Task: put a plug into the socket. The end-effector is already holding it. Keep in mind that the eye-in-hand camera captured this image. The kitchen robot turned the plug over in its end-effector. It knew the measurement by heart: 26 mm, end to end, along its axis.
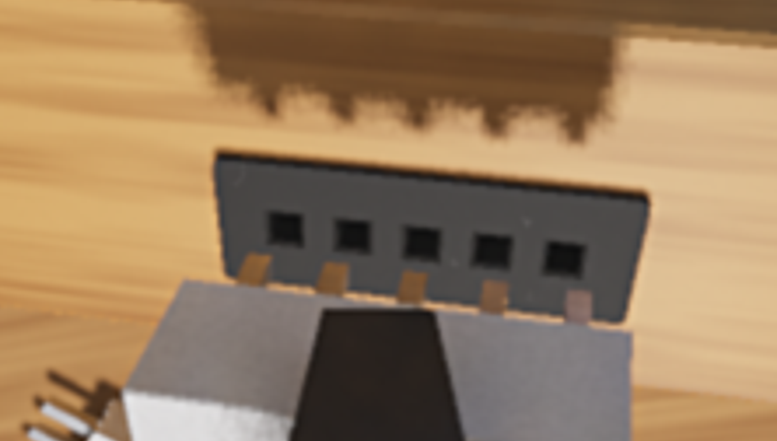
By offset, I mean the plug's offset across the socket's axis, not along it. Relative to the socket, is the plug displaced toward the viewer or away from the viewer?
Toward the viewer

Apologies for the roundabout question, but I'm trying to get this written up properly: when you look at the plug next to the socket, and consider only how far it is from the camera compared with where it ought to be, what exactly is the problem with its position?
It's too close to the camera
